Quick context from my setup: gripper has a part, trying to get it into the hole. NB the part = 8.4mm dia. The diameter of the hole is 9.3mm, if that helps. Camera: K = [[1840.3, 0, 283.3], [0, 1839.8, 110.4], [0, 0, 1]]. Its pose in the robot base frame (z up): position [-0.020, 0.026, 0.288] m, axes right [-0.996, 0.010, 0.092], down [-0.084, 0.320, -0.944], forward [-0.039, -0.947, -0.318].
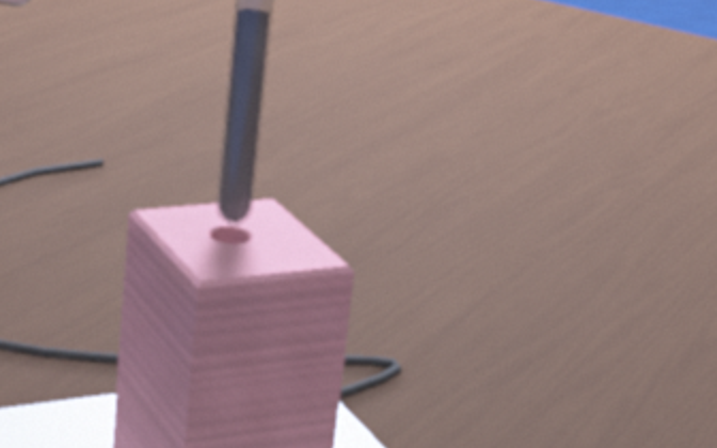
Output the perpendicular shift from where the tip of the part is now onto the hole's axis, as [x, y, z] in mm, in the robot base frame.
[0.3, -0.1, 0.0]
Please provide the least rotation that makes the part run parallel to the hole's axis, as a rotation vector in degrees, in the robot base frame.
[-2, 0, 0]
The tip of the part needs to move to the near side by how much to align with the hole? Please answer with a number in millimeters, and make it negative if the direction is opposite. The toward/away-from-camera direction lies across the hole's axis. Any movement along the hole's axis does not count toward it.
0
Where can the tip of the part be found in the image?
[232, 223]
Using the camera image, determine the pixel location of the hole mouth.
[230, 234]
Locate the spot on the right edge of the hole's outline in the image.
[250, 236]
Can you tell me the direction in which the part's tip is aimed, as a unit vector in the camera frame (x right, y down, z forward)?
[-0.10, 0.95, 0.28]
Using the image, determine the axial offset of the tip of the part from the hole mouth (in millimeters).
3
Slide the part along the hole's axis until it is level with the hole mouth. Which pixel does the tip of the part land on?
[231, 235]
